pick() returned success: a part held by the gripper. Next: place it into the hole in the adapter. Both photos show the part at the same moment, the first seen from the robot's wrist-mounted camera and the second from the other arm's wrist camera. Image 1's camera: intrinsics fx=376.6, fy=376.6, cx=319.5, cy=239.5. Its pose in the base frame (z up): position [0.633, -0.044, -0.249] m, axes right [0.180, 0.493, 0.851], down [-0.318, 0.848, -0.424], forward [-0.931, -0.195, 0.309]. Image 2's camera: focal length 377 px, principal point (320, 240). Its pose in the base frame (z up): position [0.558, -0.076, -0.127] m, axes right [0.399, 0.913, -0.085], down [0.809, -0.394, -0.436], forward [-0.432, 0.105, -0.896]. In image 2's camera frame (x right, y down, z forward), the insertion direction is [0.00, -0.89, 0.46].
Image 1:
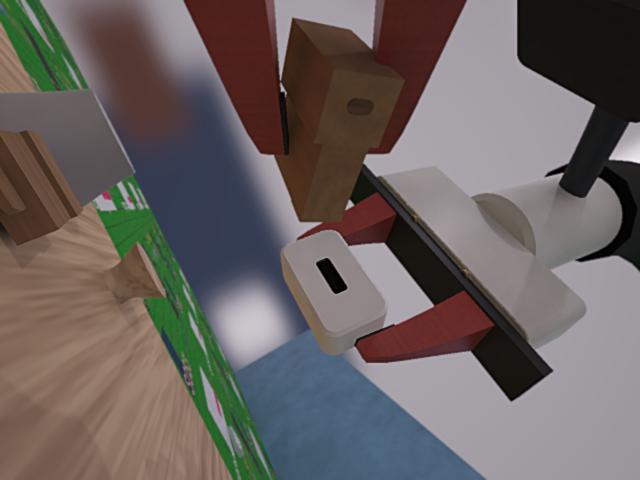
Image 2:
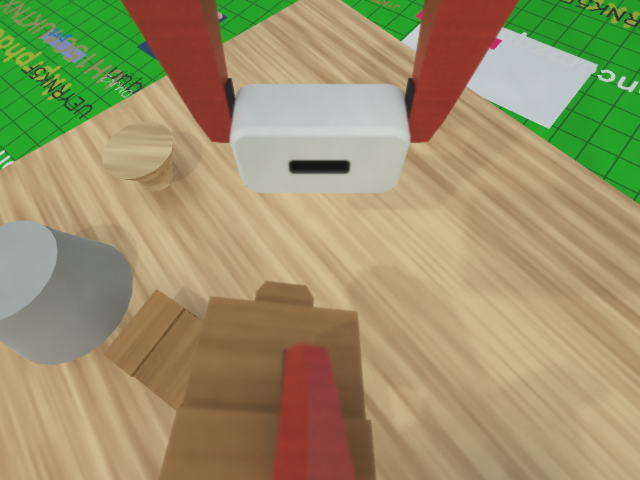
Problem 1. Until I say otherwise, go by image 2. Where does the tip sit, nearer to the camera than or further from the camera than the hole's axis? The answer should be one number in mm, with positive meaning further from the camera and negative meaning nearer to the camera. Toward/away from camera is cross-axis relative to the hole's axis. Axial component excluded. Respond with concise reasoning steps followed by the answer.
Image 2: tip at (285, 286), hole at (319, 167)
Image 1: tip at (298, 210), hole at (331, 275)
Let g be the gap along the axis, d the offset away from image 2's camera, and s the offset to the right in image 2
s ≈ -7.8 mm
In image 2 it looks 28.6 mm out along the axis: 0.78 g + 0.62 d + 0.03 s = 28.6
In image 1 it looks -10.9 mm across the axis (right is positive): -0.9 d + 0.44 s = -10.9
Solving: g = 30.4 mm, d = 8.3 mm
Answer: +8.3

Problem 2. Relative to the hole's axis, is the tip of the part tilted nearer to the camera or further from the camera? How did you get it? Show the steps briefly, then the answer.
If it were straight, the part would be seen about 70° from end-on
It's seen about 53° from end-on
Its tail end leans 70 - 53 = 17° nearer to the camera, so its tip points further from the camera
Answer: Further

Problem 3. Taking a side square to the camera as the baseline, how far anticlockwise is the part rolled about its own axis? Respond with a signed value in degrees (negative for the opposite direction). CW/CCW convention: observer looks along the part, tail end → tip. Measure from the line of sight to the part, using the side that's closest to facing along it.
-3

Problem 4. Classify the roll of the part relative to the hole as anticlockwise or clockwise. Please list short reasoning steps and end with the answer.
Across its tip, its midline runs from (265, 283) to (305, 288)
Matched to the hole, that would run from (265, 286) to (305, 286)
So it's rolled about 10° clockwise
Answer: Clockwise

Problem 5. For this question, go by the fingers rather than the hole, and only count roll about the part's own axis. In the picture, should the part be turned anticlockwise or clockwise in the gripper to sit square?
clockwise

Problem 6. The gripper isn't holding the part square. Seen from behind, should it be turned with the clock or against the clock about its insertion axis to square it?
It should be turned with the clock.

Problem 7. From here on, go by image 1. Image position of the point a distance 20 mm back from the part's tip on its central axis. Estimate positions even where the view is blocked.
(313, 156)

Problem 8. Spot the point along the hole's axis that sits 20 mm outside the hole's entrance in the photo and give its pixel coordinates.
(332, 240)

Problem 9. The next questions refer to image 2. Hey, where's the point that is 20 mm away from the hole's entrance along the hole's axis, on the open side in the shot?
(319, 234)

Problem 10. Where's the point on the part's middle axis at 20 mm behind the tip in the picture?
(278, 363)

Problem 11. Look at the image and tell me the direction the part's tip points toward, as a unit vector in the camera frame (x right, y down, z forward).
[0.01, -0.71, 0.70]

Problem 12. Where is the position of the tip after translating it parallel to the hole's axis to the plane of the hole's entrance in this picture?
(290, 184)

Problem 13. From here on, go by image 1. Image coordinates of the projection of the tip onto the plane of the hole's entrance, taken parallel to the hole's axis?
(302, 267)

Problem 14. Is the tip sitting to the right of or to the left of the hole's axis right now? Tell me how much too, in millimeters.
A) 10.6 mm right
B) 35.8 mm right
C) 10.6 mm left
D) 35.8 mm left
C

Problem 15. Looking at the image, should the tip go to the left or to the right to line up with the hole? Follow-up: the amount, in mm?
Right, 10.6 mm
